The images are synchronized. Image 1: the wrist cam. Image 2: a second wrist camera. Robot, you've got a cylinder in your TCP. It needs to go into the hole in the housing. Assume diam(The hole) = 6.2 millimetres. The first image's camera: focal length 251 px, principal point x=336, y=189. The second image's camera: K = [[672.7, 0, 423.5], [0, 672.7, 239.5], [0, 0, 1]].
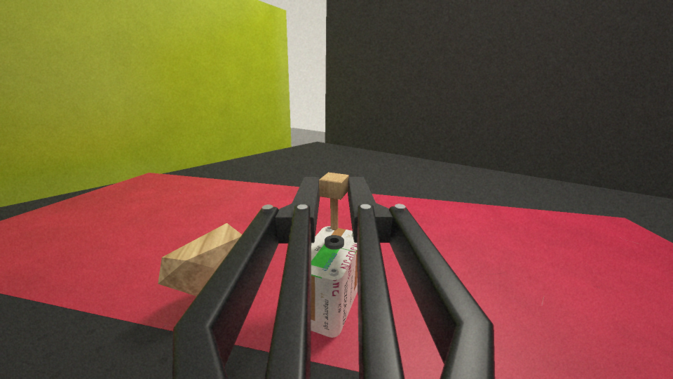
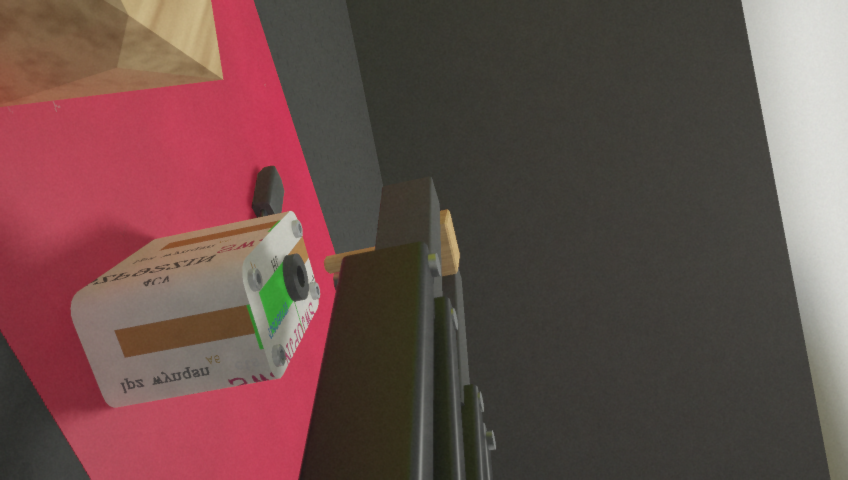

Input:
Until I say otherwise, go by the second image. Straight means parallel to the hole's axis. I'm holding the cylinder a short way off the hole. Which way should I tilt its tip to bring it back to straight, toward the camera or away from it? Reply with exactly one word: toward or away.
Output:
toward
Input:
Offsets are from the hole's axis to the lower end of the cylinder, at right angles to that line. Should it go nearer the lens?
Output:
Yes
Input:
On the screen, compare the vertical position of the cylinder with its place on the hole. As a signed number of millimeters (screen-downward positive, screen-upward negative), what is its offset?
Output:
-1.6 mm
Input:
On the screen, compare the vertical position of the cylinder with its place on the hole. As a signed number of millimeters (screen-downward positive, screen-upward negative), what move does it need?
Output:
+1.6 mm
